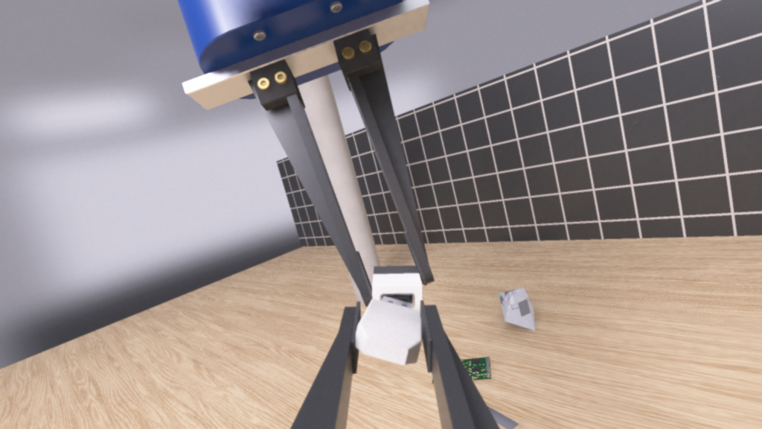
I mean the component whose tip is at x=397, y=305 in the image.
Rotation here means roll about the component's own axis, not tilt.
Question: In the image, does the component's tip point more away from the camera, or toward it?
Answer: Away

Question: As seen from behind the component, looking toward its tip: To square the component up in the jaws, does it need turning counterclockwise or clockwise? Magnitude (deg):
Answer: Counterclockwise, 15°

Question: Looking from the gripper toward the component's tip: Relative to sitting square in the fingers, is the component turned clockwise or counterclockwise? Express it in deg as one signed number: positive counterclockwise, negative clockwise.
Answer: -15

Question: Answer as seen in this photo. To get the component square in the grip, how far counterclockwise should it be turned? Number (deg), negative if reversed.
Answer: +15
